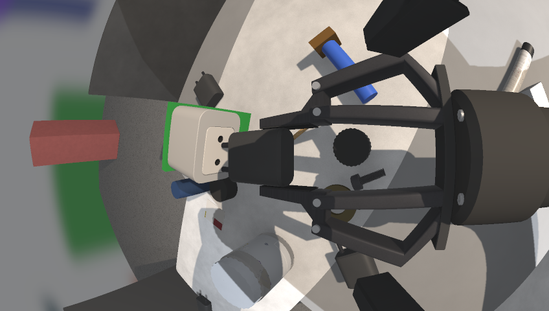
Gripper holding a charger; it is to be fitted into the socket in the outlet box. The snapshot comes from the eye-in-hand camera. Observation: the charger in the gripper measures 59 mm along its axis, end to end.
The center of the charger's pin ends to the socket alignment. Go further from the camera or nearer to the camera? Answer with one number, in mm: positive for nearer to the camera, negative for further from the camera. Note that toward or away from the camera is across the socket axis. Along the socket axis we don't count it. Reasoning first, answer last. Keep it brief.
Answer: Tip at (222, 157), socket at (218, 150)
Gap along the axis ≈ 3.9 mm
Pushed straight in, it lands at (219, 156)
Its miss has a component of 2.3 px further from the camera
Scale that way ≈ 0.86 px/mm
Offset = 2.3 / 0.86 = 2.7 mm
So: +2.7
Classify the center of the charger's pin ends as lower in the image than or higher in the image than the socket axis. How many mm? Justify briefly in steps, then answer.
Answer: Tip at (222, 157), socket at (218, 150)
Gap along the axis ≈ 3.9 mm
Pushed straight in, it lands at (219, 156)
Its miss has a component of 4.8 px toward the bottom of the picture
Scale that way ≈ 1.24 px/mm
Offset = 4.8 / 1.24 = 3.9 mm
So: 3.9 mm lower
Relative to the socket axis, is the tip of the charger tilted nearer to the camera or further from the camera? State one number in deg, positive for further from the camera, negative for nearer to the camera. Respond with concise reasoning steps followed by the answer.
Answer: If it were straight, the charger would be seen about 47° from end-on
It's seen about 42° from end-on
Its tail end leans 47 - 42 = 5° nearer to the camera, so its tip points further from the camera
So: +5
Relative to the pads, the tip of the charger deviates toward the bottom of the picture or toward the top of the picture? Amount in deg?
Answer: 0 degrees
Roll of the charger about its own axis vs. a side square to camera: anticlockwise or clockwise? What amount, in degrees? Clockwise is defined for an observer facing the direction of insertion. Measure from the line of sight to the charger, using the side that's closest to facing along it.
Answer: 0 degrees
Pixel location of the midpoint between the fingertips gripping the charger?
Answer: (266, 157)
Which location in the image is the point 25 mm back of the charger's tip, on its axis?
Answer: (246, 157)
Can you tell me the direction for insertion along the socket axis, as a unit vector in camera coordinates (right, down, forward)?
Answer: [-0.84, -0.26, 0.48]
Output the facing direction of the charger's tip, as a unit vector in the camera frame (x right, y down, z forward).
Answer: [-0.84, 0.00, 0.54]
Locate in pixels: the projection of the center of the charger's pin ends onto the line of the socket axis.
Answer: (222, 151)
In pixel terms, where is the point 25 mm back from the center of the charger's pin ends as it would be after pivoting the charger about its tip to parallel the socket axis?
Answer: (246, 166)
